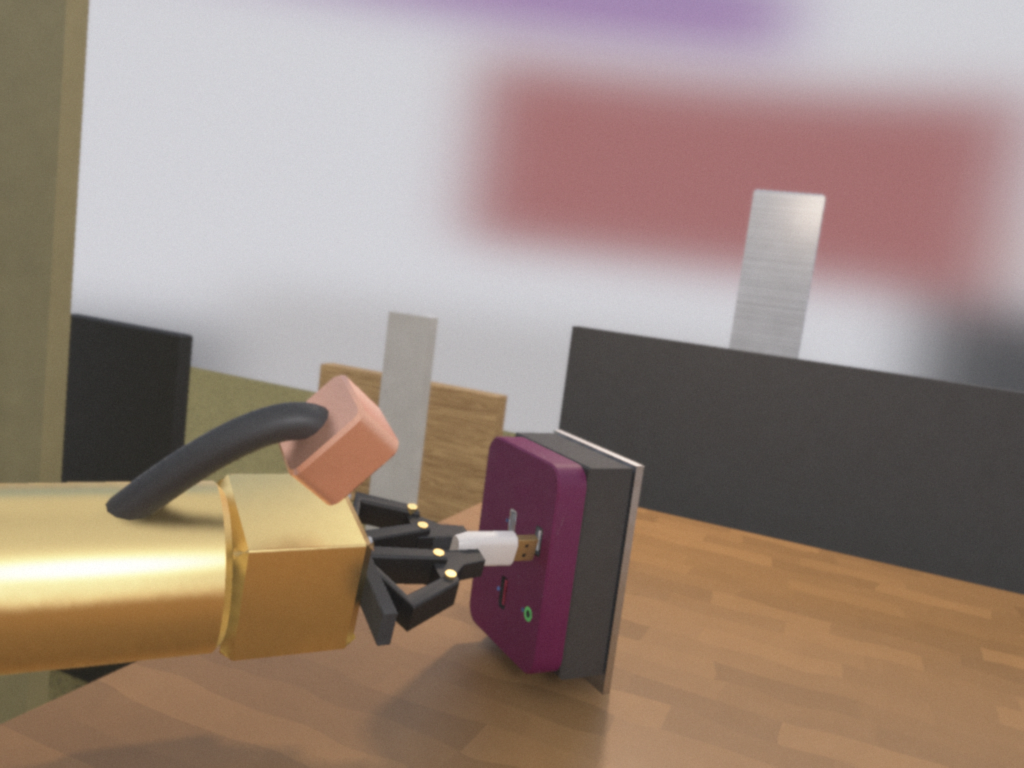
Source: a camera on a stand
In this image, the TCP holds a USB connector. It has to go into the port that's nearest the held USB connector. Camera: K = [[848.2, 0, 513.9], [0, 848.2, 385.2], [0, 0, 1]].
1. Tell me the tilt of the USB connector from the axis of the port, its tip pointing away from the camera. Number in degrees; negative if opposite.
0

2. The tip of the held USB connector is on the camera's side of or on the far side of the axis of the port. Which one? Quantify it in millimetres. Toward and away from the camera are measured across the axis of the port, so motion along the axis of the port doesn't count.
Far side, 1.3 mm

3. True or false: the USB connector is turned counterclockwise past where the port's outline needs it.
False

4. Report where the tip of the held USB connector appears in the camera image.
(533, 547)

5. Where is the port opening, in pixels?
(537, 541)

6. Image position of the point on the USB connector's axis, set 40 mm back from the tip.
(457, 549)

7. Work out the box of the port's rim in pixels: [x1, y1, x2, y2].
[533, 527, 541, 555]

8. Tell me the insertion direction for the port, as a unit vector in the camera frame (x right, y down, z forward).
[0.88, 0.05, 0.47]

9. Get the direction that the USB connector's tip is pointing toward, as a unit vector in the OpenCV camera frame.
[0.88, 0.07, 0.47]

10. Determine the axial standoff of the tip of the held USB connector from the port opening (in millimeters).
1.6 mm

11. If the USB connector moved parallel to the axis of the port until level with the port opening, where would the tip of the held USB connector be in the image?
(536, 547)
